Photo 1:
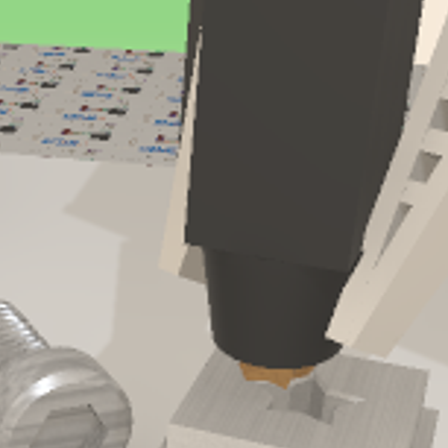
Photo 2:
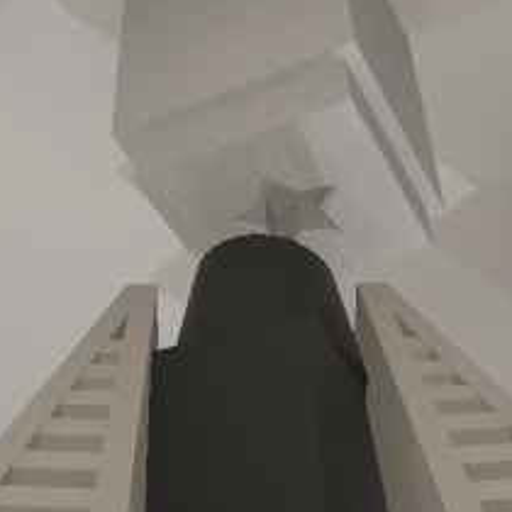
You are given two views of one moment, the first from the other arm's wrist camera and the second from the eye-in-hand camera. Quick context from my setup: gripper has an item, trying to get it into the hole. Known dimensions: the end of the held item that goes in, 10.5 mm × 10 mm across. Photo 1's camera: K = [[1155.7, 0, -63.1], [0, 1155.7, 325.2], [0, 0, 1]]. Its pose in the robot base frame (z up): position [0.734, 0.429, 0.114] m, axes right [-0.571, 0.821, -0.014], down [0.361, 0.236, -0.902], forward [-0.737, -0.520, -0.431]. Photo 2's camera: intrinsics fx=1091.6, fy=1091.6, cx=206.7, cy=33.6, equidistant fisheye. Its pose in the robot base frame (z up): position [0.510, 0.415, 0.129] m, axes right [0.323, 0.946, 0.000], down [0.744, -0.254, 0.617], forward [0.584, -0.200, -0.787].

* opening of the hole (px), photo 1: (304, 396)
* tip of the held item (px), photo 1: (272, 373)
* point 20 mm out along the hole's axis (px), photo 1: (324, 248)
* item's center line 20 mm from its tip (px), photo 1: (291, 223)
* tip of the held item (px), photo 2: (264, 251)
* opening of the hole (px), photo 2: (289, 215)
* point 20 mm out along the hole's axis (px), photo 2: (298, 354)
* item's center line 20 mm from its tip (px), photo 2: (271, 394)
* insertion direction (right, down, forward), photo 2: [0.00, -0.62, 0.79]
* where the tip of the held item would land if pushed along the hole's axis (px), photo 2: (264, 233)
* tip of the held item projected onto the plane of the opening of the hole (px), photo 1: (270, 394)
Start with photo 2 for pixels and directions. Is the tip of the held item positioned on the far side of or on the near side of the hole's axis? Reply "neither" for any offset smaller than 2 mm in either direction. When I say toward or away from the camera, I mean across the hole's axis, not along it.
far side
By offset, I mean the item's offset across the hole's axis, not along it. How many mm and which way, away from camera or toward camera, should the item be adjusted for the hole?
2.8 mm toward the camera.
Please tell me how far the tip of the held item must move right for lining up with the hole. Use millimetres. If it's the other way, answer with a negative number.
3.1
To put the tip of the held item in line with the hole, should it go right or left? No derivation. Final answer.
right
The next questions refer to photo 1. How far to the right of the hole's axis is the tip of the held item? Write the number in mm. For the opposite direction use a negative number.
-4.1
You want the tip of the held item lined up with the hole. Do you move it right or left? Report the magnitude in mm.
4.1 mm right
